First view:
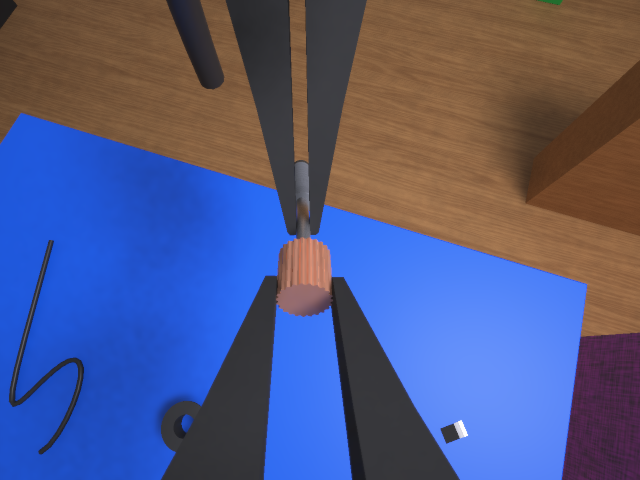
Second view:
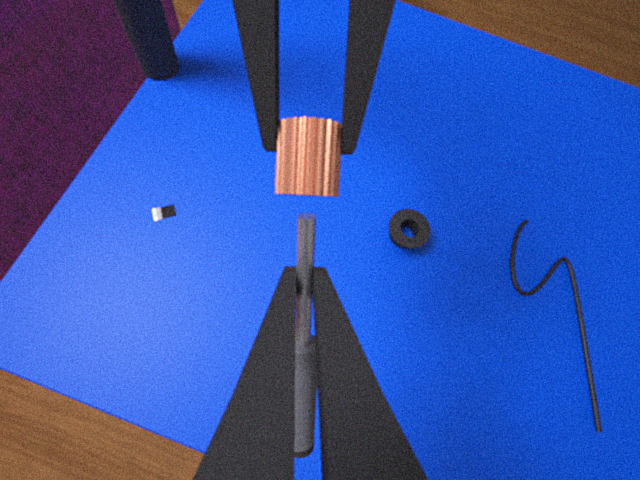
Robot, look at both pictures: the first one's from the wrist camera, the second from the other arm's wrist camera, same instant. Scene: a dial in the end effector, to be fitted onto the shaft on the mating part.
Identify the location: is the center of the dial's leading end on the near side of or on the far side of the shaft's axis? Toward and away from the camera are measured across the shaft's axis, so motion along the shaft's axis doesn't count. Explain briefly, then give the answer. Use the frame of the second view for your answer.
The second view: leading end at [306, 195], shaft at [306, 216]
The first view: leading end at [304, 255], shaft at [303, 251]
Let g be the gap along the axis, d the offset away from the second view's camera, and s the offset to the right in the second view
s ≈ -0.1 mm
In the second view it looks 7.2 mm out along the axis: 0.94 g + 0.33 d = 7.2
In the first view it looks 1.8 mm out along the axis: 0.5 g + 0.86 d - 0.03 s = 1.8
Solving: g = 8.7 mm, d = -3.0 mm
Answer: near side

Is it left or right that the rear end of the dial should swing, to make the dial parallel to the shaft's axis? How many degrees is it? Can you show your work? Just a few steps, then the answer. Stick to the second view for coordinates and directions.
Leading end at [306, 195]
20 mm back along its center line: [309, 136]
If it were straight, that would be at [308, 135]
The difference has a component of 1.1 px right
At about 3.0 px/mm, that's 1.1 / 3.0 = 0.4 mm
Its rear end leans asin(0.4 / 20) = 1° that way, so its leading end points left
Answer: left, 1°

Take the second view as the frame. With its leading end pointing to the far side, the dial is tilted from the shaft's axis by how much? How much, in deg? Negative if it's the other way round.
-17
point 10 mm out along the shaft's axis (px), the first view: [304, 262]
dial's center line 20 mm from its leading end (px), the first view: [304, 293]
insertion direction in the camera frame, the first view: [-0.04, -0.50, 0.87]
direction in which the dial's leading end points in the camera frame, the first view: [-0.01, -0.73, 0.69]
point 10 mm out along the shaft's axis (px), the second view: [307, 189]
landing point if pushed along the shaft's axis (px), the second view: [306, 218]
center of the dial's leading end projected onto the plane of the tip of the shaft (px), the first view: [304, 245]
